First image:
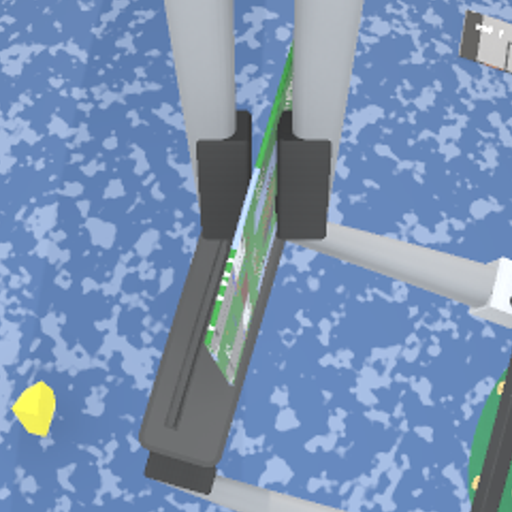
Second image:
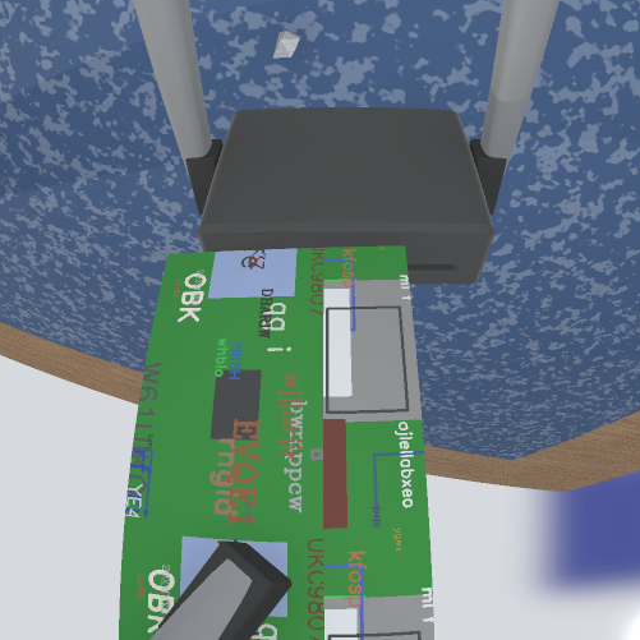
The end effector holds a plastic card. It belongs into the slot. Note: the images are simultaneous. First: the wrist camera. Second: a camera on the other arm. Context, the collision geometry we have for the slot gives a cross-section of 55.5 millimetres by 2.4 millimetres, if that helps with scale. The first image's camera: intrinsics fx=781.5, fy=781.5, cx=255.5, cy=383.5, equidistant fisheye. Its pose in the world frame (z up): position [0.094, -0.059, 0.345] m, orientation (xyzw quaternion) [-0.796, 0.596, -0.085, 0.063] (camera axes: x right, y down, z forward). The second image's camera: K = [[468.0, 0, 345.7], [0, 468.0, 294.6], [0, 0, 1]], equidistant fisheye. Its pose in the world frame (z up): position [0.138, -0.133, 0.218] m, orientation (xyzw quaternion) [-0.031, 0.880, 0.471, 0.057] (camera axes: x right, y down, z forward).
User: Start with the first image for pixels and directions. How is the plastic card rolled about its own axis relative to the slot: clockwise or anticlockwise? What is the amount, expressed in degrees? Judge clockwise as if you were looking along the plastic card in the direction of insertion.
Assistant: 1.1° anticlockwise

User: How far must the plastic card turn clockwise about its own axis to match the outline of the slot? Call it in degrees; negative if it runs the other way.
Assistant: 1.1

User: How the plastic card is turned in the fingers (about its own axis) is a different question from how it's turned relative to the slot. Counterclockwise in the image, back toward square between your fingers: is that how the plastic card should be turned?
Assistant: Yes

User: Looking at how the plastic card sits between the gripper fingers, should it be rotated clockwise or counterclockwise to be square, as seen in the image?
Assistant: Counterclockwise

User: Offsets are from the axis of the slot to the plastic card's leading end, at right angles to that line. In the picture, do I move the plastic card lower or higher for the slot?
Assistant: Move it lower in the picture.

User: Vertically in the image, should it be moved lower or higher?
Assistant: Lower

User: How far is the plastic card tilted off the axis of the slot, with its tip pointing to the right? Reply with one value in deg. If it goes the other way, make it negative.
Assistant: 3.9

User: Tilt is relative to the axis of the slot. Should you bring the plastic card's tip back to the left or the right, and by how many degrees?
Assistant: The left, 3.9°

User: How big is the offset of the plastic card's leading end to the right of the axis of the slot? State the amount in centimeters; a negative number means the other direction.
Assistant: 1.46
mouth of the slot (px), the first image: [202, 323]
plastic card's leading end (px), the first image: [259, 283]
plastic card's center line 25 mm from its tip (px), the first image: [258, 262]
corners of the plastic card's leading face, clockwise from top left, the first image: [283, 192], [286, 192], [234, 380], [231, 379]
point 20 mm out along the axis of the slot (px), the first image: [201, 310]
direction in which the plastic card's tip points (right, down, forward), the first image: [0.01, 0.07, 1.00]
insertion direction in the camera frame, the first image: [-0.06, 0.07, 1.00]
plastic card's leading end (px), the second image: [282, 249]
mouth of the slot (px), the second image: [343, 268]
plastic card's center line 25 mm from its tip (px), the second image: [276, 352]
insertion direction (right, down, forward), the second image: [0.00, -0.81, 0.58]
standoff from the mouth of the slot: 0.35 cm
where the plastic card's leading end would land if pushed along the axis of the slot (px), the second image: [284, 237]
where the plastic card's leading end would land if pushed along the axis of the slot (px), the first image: [258, 286]

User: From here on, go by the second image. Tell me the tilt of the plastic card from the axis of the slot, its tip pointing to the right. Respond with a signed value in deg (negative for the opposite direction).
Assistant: -1.3
